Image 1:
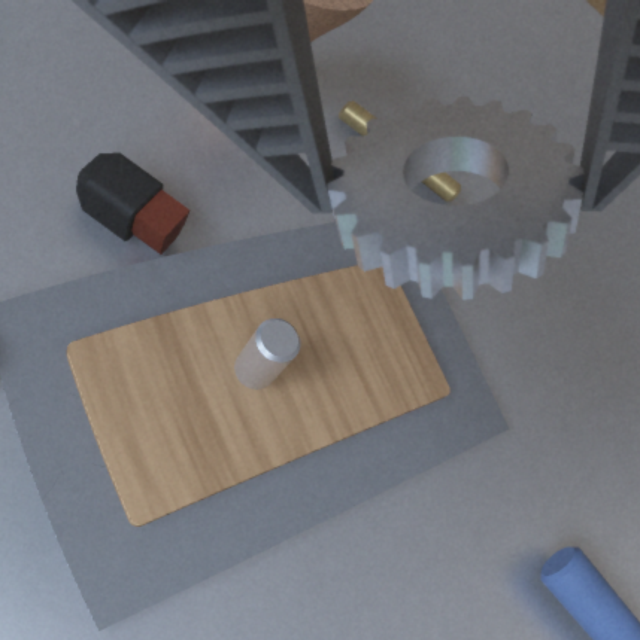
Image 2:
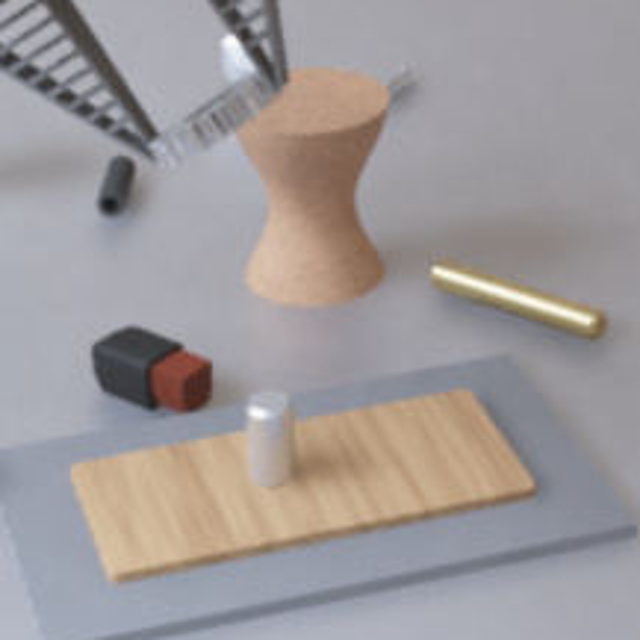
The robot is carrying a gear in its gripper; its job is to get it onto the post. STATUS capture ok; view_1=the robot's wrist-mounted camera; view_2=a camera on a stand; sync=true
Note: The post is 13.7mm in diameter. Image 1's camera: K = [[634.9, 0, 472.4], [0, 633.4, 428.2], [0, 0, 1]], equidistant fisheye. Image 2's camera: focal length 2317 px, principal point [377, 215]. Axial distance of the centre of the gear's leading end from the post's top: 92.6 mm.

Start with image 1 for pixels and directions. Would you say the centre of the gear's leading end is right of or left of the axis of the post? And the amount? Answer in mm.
2 mm left
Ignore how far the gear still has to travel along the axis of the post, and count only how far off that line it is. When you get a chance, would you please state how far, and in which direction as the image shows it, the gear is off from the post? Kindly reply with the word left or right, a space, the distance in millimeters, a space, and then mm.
left 2 mm
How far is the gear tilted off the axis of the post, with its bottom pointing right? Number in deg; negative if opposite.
34
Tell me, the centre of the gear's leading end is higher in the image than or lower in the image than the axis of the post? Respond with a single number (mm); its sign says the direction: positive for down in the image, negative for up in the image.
18
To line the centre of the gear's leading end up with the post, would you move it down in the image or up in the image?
up
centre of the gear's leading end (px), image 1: [456, 203]
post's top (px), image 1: [279, 338]
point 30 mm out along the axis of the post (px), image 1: [320, 289]
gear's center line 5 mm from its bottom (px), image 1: [456, 180]
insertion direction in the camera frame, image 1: [-0.57, 0.28, 0.77]
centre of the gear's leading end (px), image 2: [225, 129]
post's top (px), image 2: [269, 401]
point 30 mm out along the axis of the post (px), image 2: [264, 308]
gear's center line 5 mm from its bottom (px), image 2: [214, 113]
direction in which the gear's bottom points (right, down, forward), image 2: [0.55, 0.82, 0.17]
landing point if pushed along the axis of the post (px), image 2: [244, 434]
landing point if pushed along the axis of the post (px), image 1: [265, 396]
